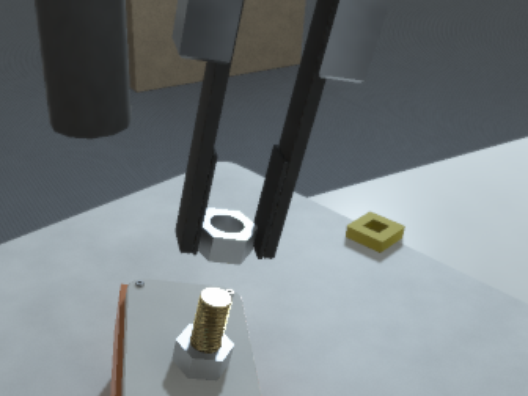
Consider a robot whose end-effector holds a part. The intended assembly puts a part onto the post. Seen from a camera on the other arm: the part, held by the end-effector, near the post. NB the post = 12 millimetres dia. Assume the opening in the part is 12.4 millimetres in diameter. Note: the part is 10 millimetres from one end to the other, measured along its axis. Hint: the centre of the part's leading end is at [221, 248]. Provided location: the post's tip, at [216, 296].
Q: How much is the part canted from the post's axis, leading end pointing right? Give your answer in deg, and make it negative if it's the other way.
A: 0
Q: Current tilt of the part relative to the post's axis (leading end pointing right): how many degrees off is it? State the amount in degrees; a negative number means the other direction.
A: 0
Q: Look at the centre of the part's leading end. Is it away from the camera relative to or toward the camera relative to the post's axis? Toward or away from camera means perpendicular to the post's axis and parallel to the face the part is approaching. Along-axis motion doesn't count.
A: away
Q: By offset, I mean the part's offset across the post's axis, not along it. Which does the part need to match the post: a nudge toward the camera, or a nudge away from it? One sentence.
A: It needs a nudge toward the camera.
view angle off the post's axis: 54 deg
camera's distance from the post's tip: 23.4 cm
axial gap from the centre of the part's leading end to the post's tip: 16.2 mm
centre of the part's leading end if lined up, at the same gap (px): [225, 259]
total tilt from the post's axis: 0 deg
